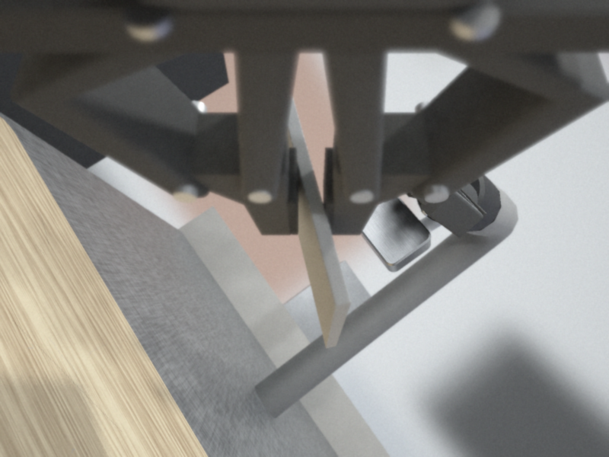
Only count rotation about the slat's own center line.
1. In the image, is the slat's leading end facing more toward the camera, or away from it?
Away
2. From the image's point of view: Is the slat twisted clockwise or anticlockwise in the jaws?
Anticlockwise
